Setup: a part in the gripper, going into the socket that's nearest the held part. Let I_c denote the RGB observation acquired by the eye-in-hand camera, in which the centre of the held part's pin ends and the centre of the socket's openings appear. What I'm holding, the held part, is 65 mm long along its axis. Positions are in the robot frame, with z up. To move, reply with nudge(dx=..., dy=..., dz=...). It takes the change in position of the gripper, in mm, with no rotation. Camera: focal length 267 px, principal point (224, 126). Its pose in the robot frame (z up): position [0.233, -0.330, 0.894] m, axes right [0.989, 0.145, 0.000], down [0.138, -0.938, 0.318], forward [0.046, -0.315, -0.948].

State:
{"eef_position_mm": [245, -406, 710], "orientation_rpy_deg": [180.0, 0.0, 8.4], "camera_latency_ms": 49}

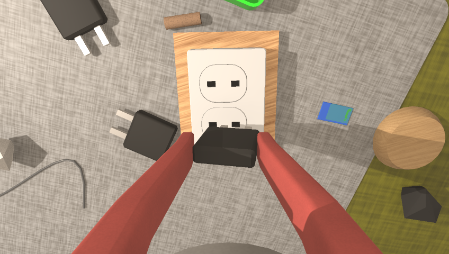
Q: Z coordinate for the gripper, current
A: 710 mm
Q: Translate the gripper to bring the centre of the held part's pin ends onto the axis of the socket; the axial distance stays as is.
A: nudge(dx=-11, dy=-4, dz=0)
